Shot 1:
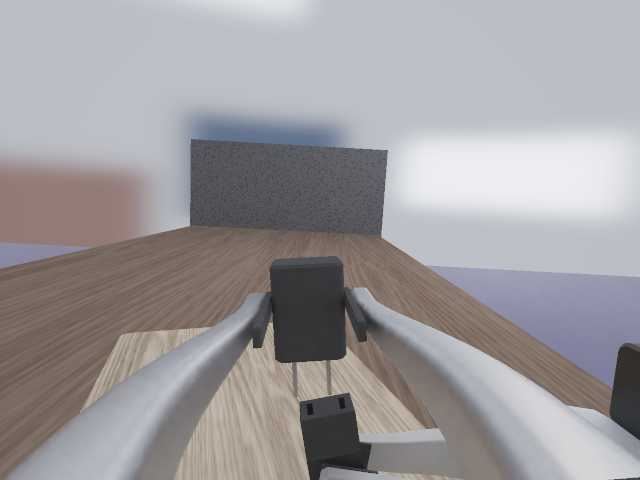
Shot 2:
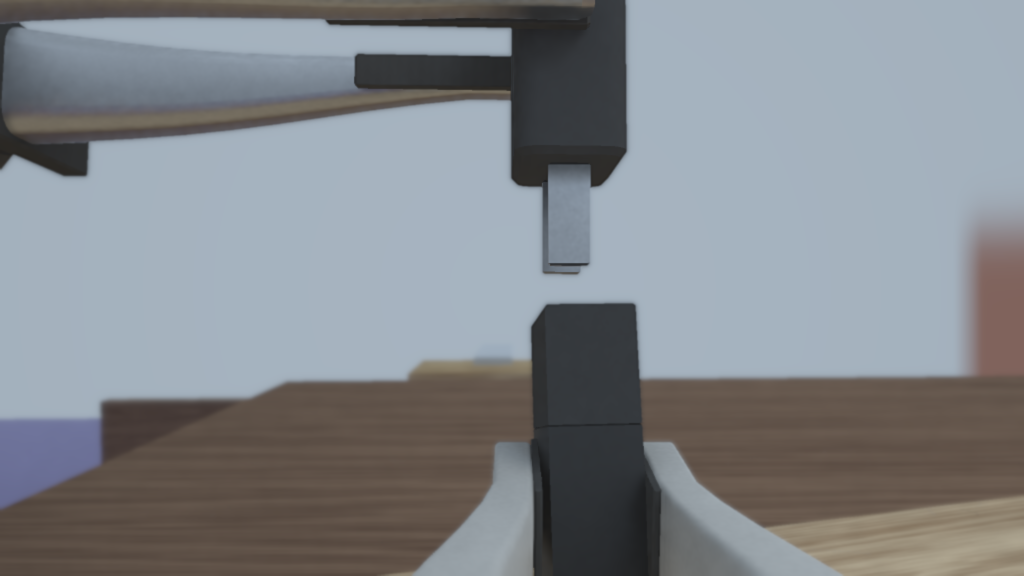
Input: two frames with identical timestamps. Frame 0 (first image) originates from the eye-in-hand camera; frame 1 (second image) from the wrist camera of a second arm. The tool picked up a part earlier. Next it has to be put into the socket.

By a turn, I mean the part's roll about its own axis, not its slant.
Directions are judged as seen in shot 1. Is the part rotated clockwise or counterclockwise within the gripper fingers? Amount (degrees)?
0 degrees
